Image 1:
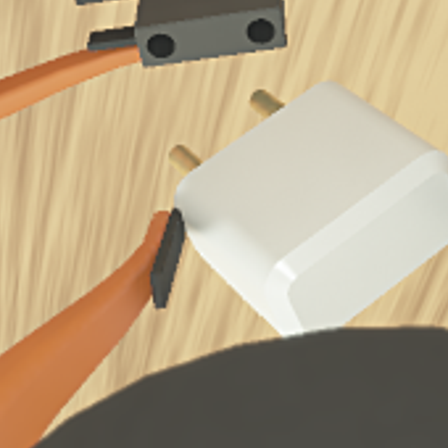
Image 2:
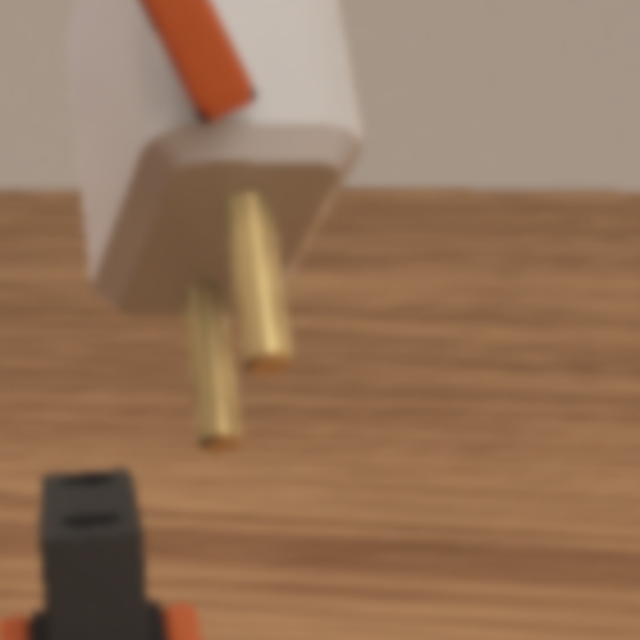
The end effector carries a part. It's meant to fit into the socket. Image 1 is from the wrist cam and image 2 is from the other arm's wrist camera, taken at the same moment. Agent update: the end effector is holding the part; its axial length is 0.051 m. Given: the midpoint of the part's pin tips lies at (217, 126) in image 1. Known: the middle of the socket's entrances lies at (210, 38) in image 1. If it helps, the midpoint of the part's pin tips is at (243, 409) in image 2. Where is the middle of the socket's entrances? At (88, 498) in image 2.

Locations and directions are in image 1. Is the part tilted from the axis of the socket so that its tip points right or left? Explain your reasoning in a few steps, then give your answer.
Tip at (217, 126)
50 mm back along its center line: (374, 253)
If it were straight, that would be at (215, 310)
The difference has a component of 158.9 px right
At about 6.39 px/mm, that's 158.9 / 6.39 = 24.9 mm
Its tail end leans asin(24.9 / 50) = 30° that way, so its tip points left
Answer: Left
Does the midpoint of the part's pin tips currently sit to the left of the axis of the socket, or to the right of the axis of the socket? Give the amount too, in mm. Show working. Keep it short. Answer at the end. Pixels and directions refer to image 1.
Tip at (217, 126), socket at (210, 38)
Gap along the axis ≈ 7.5 mm
Pushed straight in, it lands at (218, 104)
Its miss has a component of 9.3 px right
Scale that way ≈ 5.23 px/mm
Offset = 9.3 / 5.23 = 1.8 mm
Answer: Right, 1.8 mm
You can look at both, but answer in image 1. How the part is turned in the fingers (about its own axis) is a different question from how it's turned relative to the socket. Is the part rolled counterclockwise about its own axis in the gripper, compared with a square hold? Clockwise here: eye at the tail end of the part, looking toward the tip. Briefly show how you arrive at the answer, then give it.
Across its tip, its midline runs from (168, 160) to (266, 92)
Square in the fingers, that would run from (164, 148) to (269, 104)
So it's rolled about 14° counterclockwise
Answer: Yes
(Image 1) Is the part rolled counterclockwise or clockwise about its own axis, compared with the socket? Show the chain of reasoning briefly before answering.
Across its tip, its midline runs from (168, 160) to (266, 92)
Matched to the socket, that would run from (164, 151) to (269, 101)
So it's rolled about 11° counterclockwise
Answer: Counterclockwise
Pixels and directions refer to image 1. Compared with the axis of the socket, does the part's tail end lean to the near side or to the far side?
Near side
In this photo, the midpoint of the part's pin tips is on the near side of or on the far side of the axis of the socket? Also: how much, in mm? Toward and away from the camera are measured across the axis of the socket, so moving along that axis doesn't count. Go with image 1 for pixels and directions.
Far side, 14.7 mm
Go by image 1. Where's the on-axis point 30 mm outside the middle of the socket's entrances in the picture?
(207, 130)
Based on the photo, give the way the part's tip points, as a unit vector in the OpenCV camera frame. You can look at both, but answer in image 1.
[-0.55, -0.42, 0.73]
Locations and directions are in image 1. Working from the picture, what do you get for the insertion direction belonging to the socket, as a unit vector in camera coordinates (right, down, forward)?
[-0.05, -0.59, 0.81]
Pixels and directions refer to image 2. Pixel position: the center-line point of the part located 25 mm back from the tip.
(212, 170)
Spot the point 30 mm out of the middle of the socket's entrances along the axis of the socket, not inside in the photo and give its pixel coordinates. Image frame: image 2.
(65, 173)
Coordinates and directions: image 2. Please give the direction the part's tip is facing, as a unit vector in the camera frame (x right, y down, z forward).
[0.09, 0.94, -0.32]
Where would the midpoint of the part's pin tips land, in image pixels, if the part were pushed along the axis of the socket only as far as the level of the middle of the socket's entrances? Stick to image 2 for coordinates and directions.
(248, 489)
